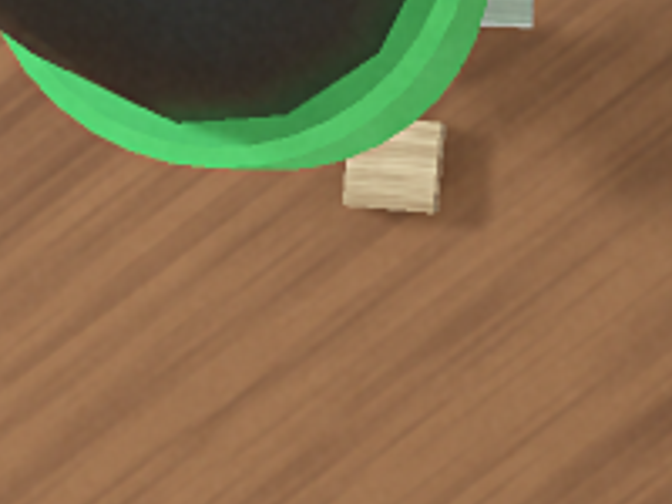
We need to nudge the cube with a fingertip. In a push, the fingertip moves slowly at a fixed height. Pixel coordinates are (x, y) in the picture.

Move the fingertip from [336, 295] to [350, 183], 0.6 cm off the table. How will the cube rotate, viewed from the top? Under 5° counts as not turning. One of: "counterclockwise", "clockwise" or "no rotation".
clockwise
